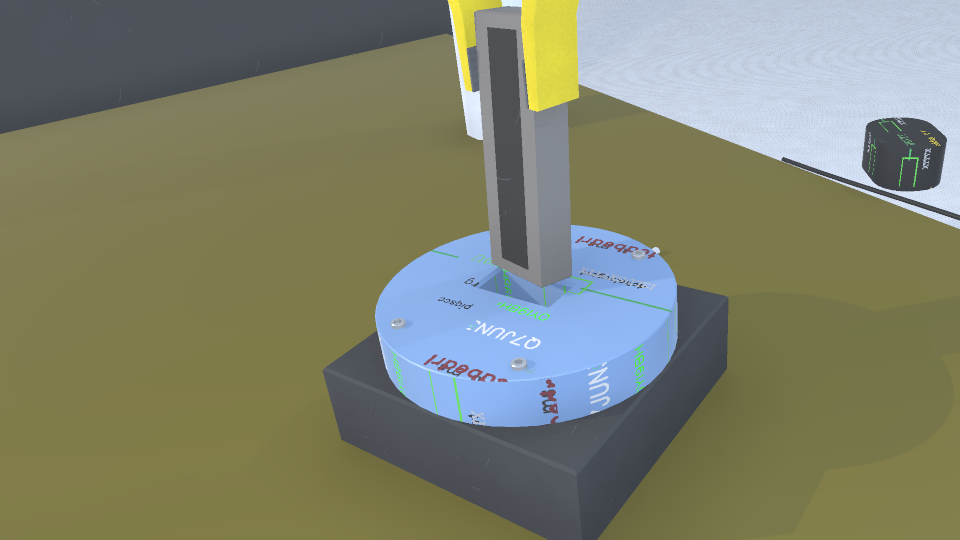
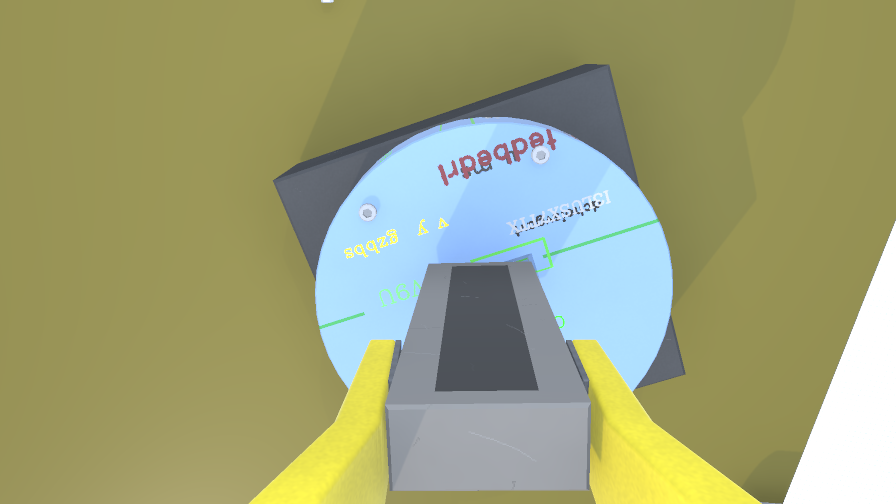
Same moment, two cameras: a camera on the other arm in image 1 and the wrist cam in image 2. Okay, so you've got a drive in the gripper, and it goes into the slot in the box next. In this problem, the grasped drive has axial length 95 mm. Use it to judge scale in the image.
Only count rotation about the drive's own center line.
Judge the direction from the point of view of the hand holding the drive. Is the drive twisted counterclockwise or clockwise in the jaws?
counterclockwise
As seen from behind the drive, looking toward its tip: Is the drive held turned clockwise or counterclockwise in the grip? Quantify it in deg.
counterclockwise, 1.7 degrees
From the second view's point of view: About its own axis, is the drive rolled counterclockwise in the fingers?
yes
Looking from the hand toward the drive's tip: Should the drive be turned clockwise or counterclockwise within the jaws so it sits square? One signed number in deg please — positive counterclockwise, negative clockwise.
-1.7
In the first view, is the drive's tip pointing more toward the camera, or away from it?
away
